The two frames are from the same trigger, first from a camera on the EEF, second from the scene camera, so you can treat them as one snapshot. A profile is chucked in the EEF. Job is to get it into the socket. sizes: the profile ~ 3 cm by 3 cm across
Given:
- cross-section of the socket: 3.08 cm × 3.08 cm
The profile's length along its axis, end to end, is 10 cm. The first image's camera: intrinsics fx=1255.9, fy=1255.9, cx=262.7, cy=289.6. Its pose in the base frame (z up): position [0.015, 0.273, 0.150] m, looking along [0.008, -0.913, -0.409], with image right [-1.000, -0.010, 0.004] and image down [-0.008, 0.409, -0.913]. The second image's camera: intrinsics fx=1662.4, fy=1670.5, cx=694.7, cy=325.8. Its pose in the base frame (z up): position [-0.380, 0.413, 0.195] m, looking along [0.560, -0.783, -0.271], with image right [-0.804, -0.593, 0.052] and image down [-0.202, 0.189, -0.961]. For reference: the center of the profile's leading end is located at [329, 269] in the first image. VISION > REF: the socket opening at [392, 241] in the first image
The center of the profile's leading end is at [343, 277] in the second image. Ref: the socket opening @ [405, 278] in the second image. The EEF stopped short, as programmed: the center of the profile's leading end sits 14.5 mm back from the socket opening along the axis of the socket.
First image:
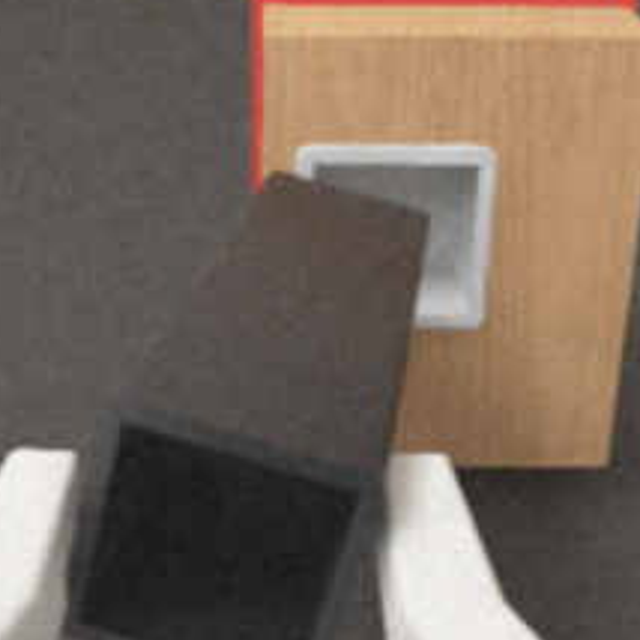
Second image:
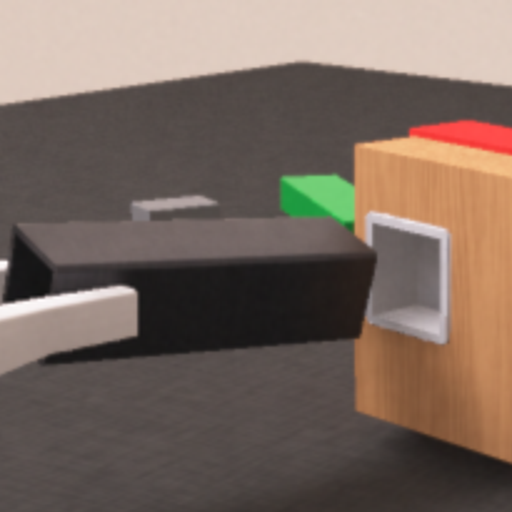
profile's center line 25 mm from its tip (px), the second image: [273, 281]
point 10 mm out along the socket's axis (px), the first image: [397, 261]
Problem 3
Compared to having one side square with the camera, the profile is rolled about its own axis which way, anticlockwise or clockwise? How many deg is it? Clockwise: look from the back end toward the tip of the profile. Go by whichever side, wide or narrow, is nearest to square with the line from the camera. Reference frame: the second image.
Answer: 26° clockwise
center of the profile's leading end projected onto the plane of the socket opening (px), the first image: [326, 238]
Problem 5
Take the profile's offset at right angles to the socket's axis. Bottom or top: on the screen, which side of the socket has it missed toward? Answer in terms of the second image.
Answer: top
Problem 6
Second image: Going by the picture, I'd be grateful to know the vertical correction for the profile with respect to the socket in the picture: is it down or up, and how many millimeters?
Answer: Down, 4.5 mm
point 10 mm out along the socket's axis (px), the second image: [382, 283]
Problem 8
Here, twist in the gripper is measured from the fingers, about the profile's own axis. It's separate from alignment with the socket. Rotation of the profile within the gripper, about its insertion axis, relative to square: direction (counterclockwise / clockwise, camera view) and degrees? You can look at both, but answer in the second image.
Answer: clockwise, 13°
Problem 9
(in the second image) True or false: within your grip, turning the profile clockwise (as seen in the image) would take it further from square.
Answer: True
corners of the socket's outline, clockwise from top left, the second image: [371, 222], [441, 239], [439, 335], [371, 315]
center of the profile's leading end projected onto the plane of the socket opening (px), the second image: [378, 269]
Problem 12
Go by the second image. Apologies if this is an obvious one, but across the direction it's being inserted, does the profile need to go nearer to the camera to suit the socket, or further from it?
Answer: nearer
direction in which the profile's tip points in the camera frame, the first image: [0.17, -0.32, 0.93]
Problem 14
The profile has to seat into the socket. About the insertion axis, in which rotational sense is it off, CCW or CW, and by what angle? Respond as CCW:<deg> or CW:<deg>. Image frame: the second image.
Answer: CW:13
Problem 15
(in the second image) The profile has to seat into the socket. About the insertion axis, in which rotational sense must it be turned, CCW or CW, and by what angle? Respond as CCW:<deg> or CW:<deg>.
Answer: CCW:13
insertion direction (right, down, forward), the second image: [0.59, -0.19, 0.78]
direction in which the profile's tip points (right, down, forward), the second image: [0.71, -0.07, 0.70]
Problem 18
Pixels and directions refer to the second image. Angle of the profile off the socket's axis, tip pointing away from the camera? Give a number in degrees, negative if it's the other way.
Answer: -7
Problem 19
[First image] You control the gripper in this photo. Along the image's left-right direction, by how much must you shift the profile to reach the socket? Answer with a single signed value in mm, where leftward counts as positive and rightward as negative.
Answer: -12.2 mm
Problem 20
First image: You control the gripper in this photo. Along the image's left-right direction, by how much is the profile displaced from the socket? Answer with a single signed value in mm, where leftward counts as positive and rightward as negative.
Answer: +12.2 mm
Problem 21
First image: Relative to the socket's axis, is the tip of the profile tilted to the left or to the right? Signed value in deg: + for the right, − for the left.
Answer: 8
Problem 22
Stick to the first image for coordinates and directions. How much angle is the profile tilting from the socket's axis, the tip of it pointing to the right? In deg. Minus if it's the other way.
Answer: 8
